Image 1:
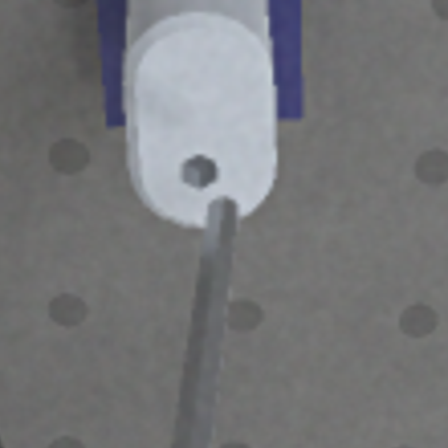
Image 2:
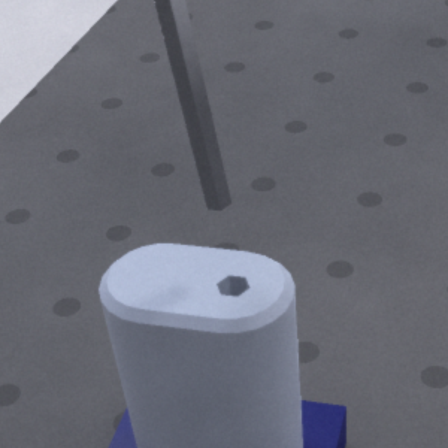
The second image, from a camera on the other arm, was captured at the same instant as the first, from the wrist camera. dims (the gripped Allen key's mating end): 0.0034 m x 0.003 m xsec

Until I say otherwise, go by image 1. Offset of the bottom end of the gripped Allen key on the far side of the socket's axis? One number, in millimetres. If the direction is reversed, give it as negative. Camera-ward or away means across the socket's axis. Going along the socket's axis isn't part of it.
-2

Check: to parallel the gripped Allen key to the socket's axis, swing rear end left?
no

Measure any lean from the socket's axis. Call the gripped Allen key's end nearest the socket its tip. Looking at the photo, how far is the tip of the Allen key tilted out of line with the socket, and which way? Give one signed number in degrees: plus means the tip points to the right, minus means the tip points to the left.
4°

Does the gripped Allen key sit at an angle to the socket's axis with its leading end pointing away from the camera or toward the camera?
away

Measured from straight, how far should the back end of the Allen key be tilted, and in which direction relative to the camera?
4°, away from the camera

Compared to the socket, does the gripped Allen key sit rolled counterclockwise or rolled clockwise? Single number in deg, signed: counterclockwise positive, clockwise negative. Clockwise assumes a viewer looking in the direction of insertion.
-4

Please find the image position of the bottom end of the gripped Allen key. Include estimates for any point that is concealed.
[223, 209]

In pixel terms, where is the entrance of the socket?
[199, 171]

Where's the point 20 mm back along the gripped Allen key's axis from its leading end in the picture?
[210, 310]

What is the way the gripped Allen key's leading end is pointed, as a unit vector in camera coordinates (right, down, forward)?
[0.09, -0.38, 0.92]

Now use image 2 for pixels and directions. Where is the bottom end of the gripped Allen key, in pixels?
[218, 203]

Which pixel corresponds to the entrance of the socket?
[233, 285]

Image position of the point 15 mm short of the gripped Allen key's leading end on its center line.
[191, 92]

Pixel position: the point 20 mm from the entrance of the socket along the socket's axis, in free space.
[217, 145]

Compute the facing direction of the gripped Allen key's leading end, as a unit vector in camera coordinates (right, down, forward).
[0.14, 0.65, 0.75]

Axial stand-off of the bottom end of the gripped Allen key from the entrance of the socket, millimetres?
10 mm

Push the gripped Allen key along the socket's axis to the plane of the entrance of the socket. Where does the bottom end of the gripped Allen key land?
[226, 272]

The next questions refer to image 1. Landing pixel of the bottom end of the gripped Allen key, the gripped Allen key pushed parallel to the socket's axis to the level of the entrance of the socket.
[221, 158]

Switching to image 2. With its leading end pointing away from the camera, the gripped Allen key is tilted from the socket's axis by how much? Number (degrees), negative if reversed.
3
